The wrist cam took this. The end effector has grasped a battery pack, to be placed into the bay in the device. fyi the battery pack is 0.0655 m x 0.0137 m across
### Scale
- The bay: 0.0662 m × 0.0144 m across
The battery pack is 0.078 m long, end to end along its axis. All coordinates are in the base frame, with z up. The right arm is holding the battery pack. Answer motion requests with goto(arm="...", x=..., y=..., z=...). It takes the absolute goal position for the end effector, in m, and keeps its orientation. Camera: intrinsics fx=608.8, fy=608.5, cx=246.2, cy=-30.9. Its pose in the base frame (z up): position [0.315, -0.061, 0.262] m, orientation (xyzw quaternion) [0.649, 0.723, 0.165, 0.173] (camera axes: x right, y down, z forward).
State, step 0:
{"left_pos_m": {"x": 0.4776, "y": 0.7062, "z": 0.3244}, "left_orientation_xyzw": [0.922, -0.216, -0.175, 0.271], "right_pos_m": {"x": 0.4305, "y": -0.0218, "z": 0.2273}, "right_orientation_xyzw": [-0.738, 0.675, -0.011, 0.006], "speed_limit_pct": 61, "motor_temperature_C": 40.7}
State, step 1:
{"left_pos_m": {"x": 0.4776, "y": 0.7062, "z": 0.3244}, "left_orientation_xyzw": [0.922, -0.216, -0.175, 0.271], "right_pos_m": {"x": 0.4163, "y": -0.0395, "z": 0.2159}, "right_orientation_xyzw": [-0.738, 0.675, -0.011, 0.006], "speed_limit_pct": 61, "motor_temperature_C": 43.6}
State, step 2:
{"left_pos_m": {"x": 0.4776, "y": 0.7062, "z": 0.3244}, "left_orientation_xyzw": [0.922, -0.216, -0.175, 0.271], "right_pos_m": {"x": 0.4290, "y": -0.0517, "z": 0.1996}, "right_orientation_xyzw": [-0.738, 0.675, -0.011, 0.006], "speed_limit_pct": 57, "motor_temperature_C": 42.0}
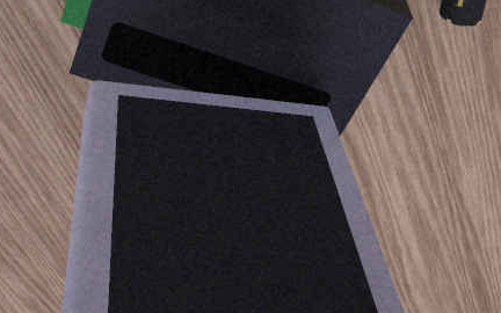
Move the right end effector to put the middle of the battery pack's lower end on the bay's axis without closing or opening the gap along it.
goto(arm="right", x=0.4275, y=-0.0511, z=0.1996)
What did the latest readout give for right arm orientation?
[-0.738, 0.675, -0.011, 0.006]
